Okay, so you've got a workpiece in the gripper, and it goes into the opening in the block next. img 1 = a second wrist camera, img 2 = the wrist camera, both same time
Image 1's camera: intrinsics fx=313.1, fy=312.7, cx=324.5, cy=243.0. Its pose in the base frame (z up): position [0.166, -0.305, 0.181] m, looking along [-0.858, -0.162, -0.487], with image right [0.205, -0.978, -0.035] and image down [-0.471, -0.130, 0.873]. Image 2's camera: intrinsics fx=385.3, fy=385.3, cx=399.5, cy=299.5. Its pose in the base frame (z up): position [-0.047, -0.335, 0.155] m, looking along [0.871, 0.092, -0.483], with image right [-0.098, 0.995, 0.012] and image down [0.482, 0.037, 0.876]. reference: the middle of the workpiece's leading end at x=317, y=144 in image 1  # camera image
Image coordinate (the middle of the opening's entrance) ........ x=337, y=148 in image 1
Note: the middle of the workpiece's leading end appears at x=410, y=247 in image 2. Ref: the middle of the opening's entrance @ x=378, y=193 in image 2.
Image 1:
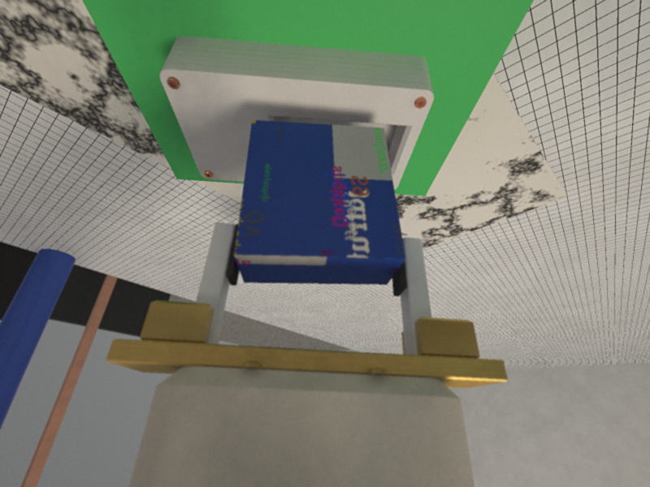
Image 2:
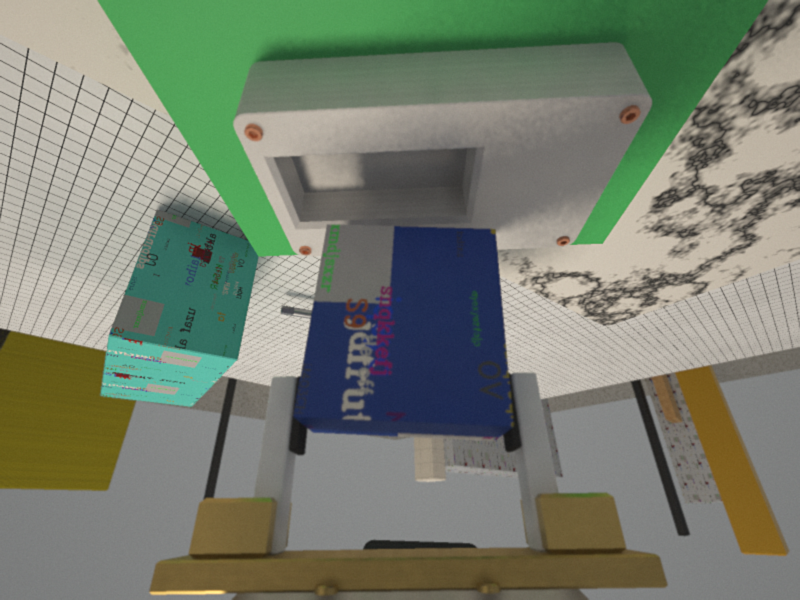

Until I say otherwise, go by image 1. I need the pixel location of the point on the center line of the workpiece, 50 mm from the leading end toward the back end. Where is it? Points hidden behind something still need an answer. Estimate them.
x=318, y=239
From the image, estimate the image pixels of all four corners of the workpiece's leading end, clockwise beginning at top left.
x=252, y=119, x=384, y=127, x=371, y=165, x=257, y=160
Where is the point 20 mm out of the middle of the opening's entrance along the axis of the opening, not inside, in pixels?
x=336, y=178
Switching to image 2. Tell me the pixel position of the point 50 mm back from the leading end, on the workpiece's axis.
x=404, y=384
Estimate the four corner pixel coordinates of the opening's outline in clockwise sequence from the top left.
x=272, y=161, x=477, y=152, x=466, y=219, x=299, y=226
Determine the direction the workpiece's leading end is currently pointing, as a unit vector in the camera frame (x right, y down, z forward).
[0.05, -0.88, 0.48]
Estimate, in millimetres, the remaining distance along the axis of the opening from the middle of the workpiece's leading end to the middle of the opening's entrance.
13.3 mm
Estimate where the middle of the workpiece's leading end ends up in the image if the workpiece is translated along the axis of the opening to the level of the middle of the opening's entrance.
x=409, y=218
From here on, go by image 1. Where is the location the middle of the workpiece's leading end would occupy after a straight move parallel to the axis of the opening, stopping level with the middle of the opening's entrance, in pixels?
x=318, y=124
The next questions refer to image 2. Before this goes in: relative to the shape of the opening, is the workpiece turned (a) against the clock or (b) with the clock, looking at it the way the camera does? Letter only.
b
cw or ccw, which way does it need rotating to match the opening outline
ccw
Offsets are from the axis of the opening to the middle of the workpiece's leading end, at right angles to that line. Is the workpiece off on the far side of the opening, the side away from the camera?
Yes
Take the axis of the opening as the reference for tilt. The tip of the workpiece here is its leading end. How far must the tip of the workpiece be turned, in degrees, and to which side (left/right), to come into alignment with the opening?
3 degrees, left
